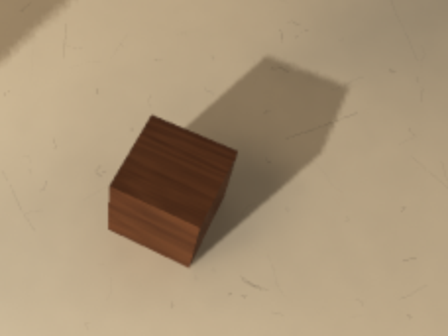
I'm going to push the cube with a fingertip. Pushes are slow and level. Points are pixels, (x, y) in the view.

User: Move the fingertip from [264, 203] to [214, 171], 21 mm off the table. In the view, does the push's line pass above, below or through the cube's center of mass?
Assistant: Above it

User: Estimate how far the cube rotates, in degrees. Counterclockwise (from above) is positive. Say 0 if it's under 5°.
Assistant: 15
